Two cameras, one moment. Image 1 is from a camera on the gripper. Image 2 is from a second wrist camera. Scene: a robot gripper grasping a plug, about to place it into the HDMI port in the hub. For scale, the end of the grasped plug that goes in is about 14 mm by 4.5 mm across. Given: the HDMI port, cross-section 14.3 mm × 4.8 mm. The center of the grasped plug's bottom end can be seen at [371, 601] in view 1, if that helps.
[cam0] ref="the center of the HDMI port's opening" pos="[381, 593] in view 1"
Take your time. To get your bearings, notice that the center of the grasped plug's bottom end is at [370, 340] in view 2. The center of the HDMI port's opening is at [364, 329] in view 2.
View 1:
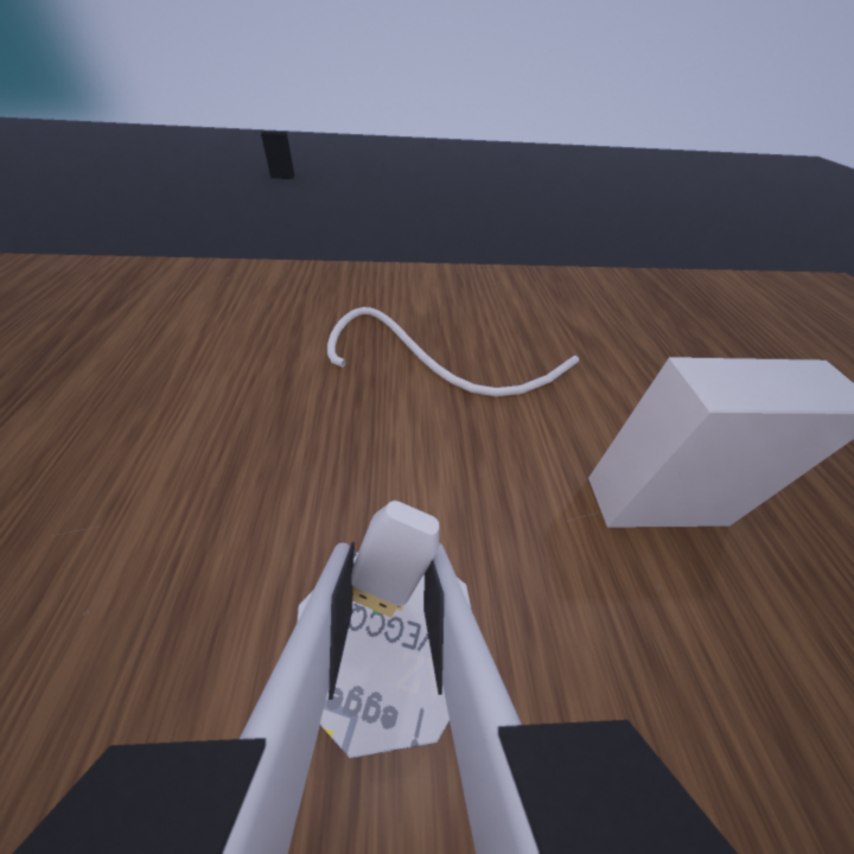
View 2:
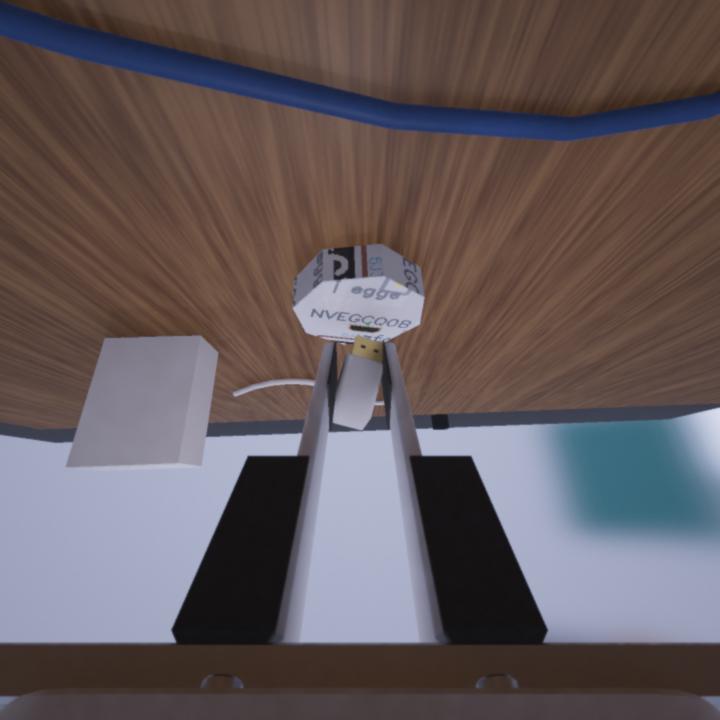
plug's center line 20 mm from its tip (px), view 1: [390, 563]
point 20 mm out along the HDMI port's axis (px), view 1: [378, 570]
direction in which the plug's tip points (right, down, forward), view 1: [-0.33, 0.78, 0.53]
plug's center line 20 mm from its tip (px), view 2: [358, 383]
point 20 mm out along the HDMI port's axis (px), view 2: [366, 368]
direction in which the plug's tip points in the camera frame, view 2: [0.26, -0.95, 0.16]
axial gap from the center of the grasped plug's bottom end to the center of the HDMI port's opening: 0.0084 m
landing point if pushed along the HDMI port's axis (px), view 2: [369, 323]
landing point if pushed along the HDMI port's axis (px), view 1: [373, 610]

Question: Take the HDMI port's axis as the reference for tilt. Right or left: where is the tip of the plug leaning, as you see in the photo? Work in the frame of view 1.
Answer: left

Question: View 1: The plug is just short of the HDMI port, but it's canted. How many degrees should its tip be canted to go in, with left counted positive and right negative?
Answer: -20°

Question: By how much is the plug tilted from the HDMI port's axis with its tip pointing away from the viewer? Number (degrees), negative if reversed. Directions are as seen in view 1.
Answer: -9

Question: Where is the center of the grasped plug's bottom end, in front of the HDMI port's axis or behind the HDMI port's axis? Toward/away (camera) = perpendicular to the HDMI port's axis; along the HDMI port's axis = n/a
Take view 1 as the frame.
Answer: in front

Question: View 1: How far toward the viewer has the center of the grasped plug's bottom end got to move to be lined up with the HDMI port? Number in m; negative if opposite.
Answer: -0.0043

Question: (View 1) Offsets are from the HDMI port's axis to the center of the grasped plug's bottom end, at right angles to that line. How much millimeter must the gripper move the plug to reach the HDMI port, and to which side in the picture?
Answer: 3.3 mm to the right
